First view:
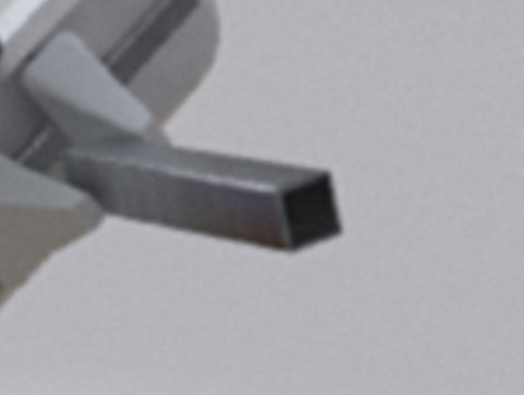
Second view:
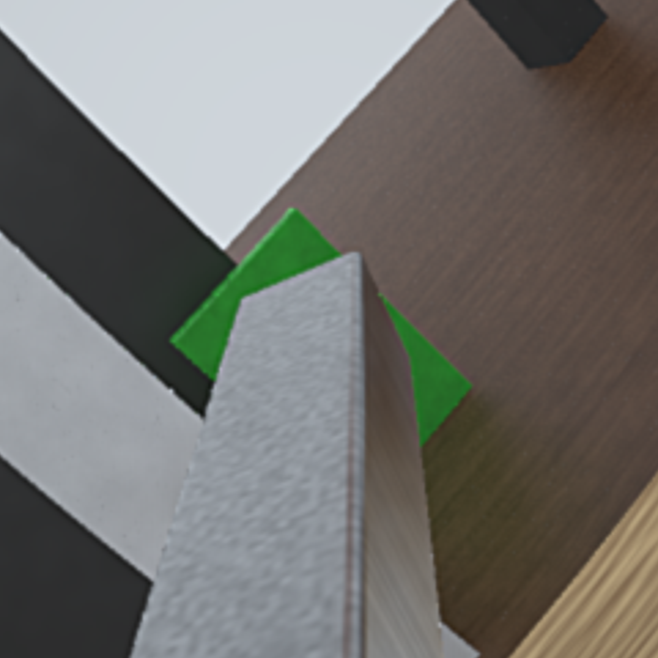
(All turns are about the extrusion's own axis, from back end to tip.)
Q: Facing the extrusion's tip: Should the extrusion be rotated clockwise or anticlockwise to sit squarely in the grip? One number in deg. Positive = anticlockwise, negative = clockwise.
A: +29
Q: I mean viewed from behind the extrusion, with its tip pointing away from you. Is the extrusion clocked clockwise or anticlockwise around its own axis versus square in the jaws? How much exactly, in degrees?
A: anticlockwise, 29°
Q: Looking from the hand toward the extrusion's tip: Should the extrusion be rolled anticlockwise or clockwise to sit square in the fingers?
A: clockwise
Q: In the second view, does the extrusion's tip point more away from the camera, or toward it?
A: away
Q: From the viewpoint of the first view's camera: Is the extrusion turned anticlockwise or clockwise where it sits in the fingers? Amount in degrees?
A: clockwise, 29°
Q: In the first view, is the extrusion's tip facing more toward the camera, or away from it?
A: toward
